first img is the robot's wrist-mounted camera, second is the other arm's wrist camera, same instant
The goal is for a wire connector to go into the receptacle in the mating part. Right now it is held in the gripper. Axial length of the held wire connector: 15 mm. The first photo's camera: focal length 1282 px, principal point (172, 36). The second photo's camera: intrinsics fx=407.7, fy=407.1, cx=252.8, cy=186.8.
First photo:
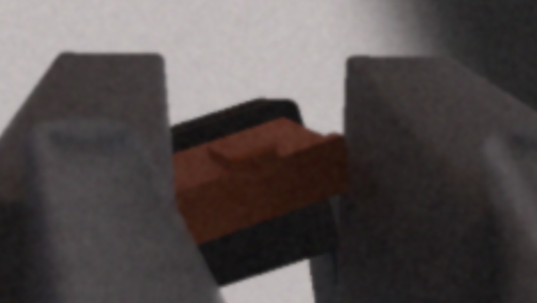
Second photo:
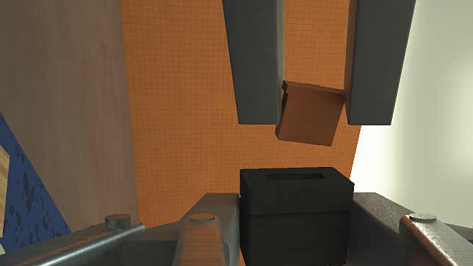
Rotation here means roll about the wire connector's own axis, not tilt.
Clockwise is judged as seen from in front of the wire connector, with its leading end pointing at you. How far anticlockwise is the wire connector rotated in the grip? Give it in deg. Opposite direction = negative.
-17

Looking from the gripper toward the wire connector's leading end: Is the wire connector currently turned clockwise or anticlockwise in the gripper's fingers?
anticlockwise

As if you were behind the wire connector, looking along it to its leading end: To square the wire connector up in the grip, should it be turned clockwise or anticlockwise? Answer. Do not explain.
clockwise

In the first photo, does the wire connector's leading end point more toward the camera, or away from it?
away
